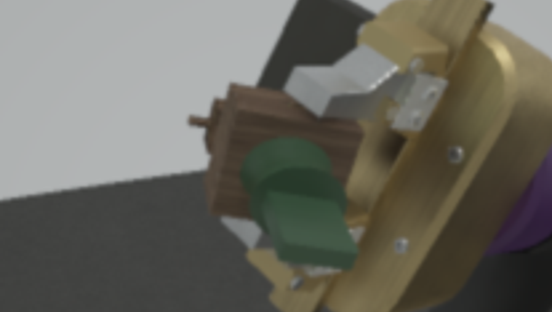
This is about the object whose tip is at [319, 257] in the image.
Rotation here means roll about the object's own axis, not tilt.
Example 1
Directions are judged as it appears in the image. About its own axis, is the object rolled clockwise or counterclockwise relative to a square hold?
Counterclockwise
